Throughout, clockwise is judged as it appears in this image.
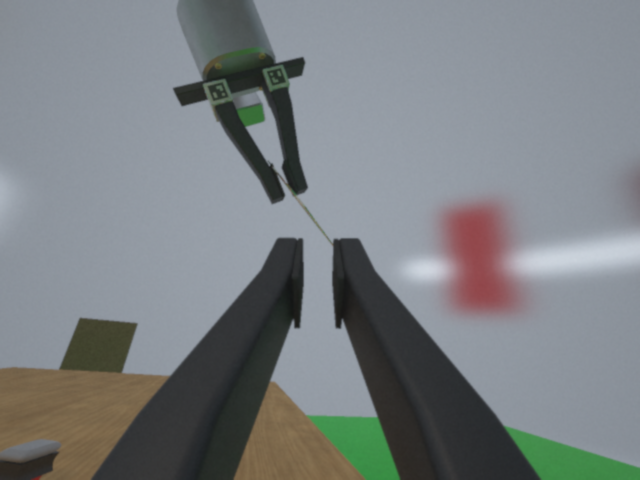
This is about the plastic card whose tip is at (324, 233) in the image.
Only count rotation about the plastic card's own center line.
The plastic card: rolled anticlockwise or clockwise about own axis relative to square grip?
anticlockwise
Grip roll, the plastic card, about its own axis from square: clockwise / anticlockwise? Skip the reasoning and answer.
anticlockwise
